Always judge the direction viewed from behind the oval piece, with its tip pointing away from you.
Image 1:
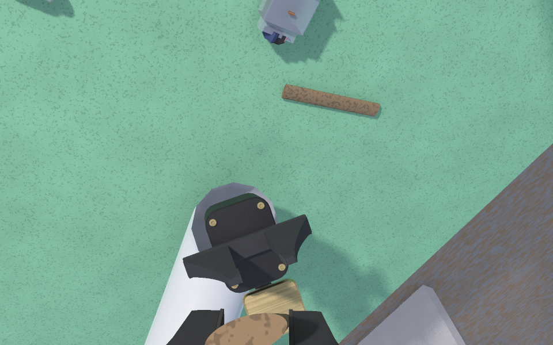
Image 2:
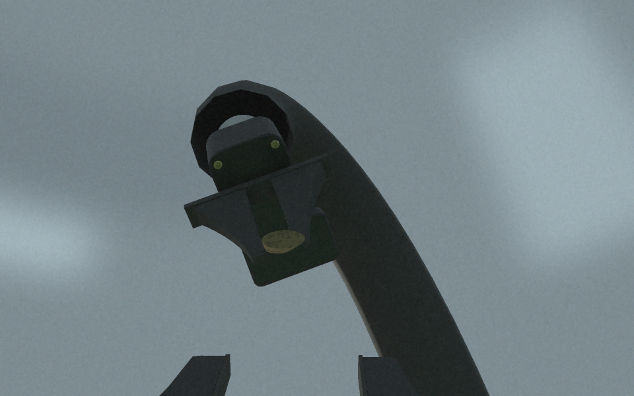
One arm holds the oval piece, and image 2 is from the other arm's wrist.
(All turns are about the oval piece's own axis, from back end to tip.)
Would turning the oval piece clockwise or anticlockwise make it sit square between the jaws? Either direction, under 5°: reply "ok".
Clockwise
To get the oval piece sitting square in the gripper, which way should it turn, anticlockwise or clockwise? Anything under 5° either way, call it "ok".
Clockwise
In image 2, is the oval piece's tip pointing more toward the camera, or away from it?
Toward
